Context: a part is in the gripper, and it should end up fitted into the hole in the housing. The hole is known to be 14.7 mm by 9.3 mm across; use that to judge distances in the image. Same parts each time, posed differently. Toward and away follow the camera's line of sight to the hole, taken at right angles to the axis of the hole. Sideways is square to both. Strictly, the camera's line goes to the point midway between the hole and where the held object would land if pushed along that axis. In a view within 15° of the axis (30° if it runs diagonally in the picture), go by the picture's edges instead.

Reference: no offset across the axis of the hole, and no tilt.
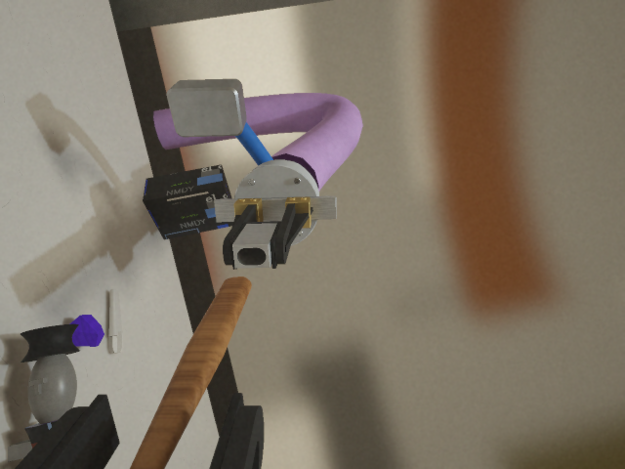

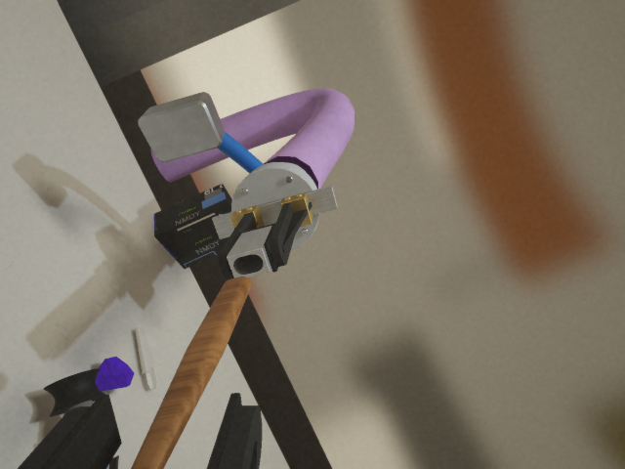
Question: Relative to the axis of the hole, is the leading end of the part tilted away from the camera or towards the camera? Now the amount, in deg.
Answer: 0°
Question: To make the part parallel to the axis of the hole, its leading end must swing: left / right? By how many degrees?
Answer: 0°
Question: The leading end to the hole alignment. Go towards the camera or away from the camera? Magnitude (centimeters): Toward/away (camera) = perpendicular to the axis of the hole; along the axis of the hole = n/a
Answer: away, 0.06 cm
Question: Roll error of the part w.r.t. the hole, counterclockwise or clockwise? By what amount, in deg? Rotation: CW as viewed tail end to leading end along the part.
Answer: 0°
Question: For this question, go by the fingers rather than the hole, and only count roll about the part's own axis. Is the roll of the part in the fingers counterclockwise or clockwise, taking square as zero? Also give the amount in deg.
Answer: counterclockwise, 13°
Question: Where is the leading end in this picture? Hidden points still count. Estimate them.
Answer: (239,281)
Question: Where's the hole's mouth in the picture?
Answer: (248,264)
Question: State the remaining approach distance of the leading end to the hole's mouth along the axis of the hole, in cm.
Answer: 1.94 cm

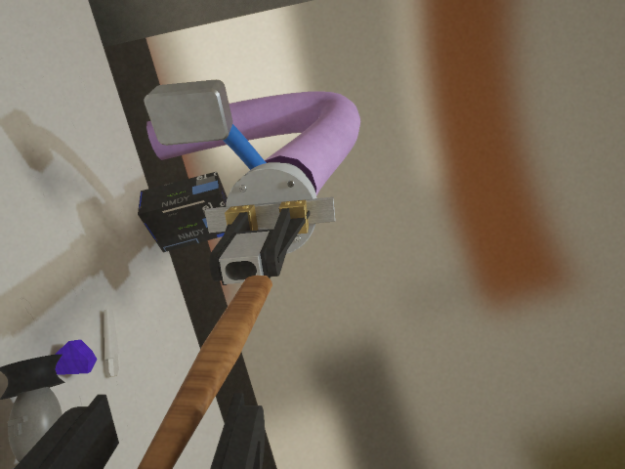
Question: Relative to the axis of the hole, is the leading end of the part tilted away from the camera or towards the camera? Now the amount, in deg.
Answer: towards, 3°
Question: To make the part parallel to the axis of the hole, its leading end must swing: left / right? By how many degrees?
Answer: left, 4°
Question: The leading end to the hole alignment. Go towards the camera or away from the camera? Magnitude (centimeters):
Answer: away, 0.55 cm
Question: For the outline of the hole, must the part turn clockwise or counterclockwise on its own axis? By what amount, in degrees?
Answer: counterclockwise, 4°
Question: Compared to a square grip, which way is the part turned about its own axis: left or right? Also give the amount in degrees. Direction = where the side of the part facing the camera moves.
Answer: 0°
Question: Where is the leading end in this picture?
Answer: (260,279)
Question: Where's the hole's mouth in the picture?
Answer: (240,270)
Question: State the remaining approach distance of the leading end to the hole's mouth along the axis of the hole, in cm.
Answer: 1.10 cm

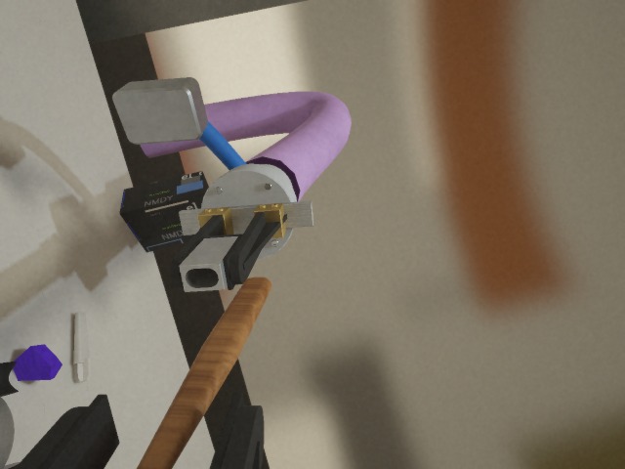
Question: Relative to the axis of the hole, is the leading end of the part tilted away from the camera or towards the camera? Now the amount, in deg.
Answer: towards, 3°
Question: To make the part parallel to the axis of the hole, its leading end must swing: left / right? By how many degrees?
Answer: left, 4°
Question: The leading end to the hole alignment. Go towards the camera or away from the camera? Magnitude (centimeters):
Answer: away, 1.30 cm
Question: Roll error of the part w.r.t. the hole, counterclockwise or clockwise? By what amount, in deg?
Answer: clockwise, 3°
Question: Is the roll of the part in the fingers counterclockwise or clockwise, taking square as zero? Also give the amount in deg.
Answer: 0°
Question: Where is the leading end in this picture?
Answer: (260,281)
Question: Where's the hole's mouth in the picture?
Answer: (201,278)
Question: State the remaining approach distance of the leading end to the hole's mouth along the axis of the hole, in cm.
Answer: 0.24 cm

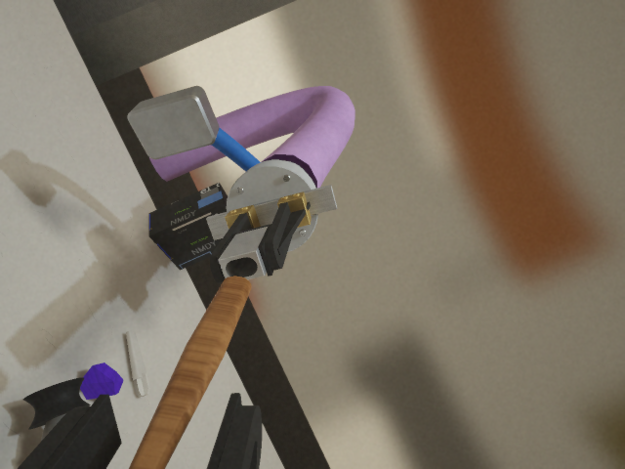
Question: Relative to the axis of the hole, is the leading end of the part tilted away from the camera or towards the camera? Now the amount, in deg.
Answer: 0°
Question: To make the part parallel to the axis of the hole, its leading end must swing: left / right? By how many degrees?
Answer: 0°
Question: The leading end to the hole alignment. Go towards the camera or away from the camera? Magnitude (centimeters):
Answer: towards, 0.15 cm
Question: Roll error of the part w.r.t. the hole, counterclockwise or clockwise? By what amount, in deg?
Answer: clockwise, 26°
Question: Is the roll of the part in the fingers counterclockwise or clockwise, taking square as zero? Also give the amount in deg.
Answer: clockwise, 13°
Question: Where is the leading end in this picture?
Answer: (239,280)
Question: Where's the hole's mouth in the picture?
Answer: (241,268)
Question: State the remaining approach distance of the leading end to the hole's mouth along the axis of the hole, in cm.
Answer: 0.87 cm

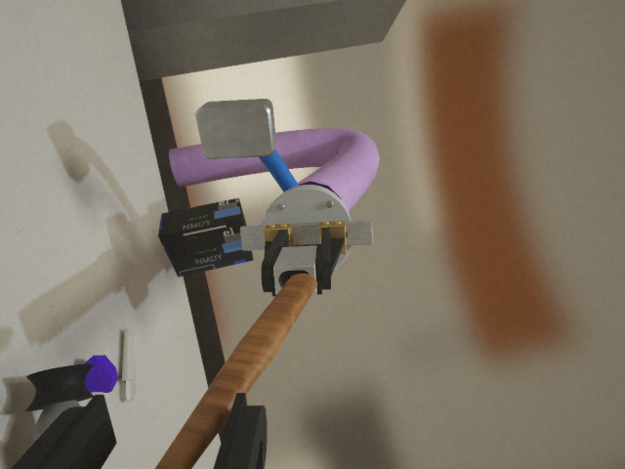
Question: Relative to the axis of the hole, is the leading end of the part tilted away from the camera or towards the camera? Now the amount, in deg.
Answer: towards, 12°
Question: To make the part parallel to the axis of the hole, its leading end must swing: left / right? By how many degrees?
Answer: left, 13°
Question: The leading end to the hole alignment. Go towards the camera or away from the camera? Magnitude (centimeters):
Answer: away, 0.45 cm
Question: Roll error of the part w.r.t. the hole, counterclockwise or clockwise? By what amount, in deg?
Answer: clockwise, 2°
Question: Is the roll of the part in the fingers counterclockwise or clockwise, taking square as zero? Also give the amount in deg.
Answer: counterclockwise, 1°
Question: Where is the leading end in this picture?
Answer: (306,278)
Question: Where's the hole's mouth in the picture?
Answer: (295,280)
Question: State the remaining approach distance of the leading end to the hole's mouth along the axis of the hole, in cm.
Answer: 0.68 cm

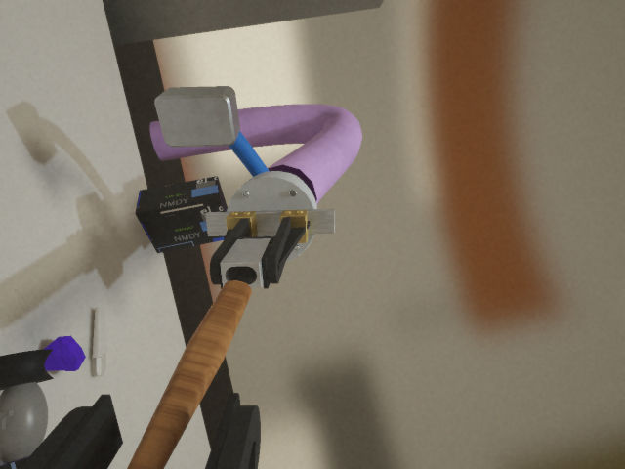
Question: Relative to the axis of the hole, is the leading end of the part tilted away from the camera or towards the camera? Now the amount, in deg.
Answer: 0°
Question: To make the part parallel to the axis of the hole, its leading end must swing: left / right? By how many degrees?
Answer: 0°
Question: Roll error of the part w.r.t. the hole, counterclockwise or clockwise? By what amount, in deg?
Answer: clockwise, 18°
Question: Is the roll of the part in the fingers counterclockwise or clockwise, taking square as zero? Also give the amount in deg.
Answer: clockwise, 18°
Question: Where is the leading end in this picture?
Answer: (239,285)
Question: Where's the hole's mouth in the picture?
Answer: (240,275)
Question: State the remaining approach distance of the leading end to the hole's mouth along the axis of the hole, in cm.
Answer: 1.03 cm
